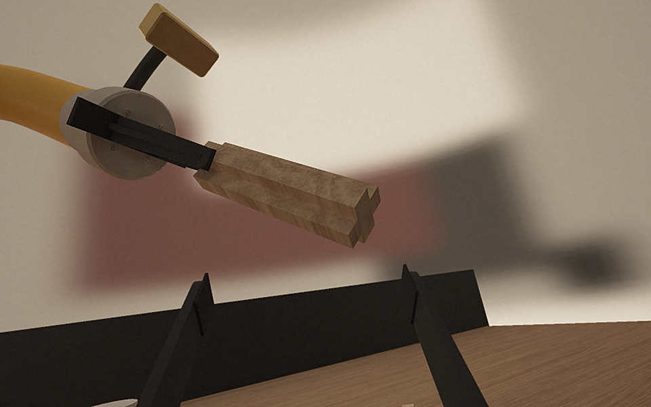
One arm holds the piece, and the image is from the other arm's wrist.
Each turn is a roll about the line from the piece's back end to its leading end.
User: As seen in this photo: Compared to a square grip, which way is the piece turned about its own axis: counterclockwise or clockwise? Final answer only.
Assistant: clockwise
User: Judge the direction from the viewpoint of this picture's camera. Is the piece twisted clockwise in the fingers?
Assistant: yes
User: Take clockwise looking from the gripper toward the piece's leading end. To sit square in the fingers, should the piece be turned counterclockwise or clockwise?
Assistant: clockwise
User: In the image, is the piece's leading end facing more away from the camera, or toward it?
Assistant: toward
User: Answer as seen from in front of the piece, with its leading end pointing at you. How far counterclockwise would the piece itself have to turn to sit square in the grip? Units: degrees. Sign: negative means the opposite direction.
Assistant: +27
